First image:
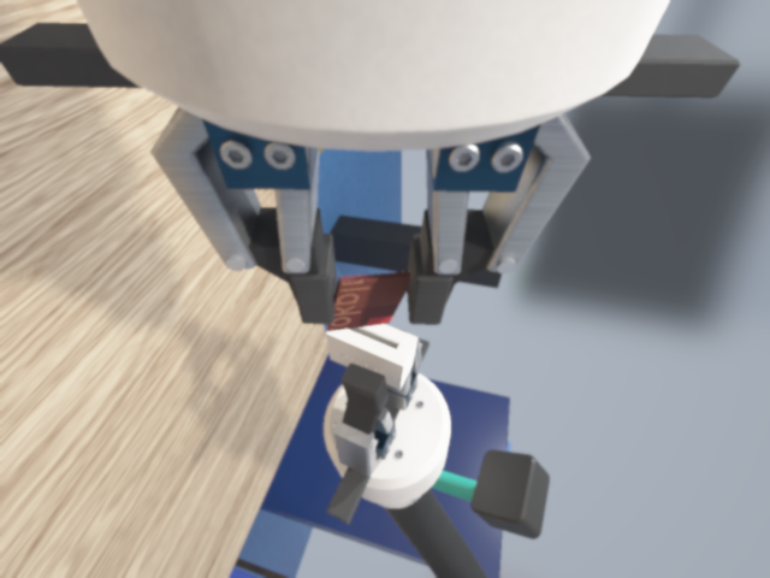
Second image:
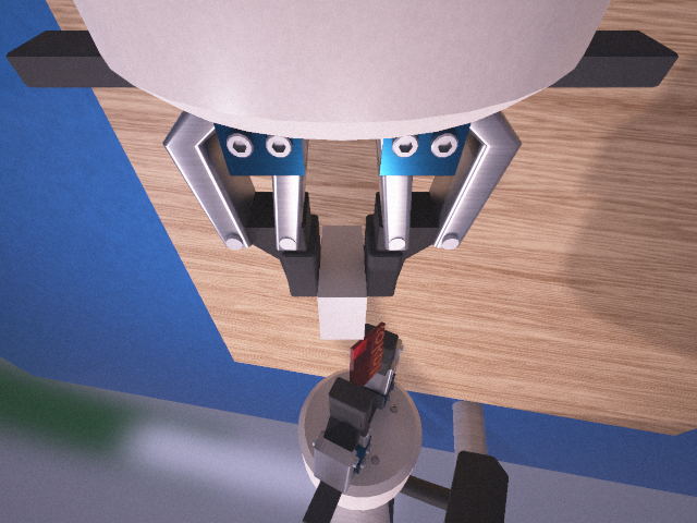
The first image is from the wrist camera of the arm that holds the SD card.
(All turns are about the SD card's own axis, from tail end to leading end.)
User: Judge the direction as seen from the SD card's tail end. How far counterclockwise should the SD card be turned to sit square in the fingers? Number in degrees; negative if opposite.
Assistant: -15
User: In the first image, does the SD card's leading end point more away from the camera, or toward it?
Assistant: Away
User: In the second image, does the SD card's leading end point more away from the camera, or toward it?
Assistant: Toward
